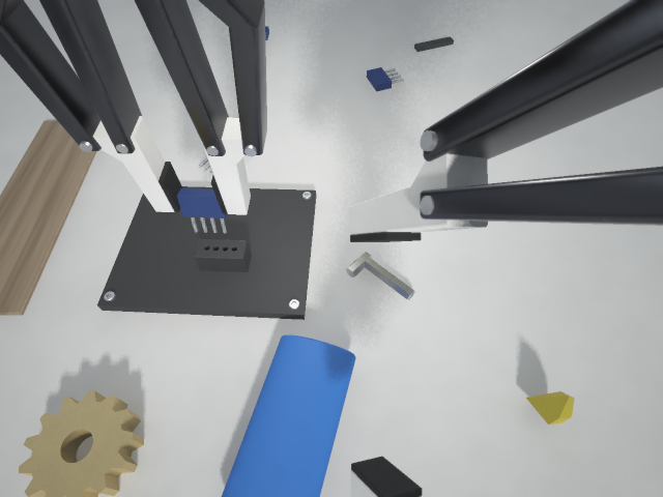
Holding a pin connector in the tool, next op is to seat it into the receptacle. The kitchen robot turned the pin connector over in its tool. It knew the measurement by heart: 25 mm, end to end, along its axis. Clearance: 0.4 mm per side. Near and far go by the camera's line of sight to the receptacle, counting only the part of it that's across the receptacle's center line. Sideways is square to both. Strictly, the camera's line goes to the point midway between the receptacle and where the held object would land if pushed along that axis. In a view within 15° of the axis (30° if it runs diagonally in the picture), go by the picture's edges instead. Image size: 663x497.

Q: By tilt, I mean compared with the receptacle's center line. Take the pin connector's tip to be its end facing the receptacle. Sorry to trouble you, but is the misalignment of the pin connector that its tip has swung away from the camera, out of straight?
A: No
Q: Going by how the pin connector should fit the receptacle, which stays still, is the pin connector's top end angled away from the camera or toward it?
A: The top end is angled 10.7 degrees away from the camera.
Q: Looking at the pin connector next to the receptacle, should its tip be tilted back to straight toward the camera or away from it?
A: Its tip should be tilted back away from the camera.
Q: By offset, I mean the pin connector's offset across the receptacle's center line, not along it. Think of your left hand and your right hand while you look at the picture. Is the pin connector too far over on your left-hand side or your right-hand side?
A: It's too far over on the left-hand side.
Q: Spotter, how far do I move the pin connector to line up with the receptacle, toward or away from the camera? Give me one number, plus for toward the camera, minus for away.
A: +2.3 mm
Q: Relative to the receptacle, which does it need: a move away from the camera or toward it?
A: toward
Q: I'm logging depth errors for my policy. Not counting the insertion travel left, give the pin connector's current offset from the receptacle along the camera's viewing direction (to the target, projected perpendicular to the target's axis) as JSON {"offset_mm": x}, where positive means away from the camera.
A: {"offset_mm": 2.3}
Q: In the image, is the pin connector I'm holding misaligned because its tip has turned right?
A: No
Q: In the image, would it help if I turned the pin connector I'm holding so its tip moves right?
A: Yes
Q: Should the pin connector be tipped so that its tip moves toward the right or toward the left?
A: Its tip should move toward the right.
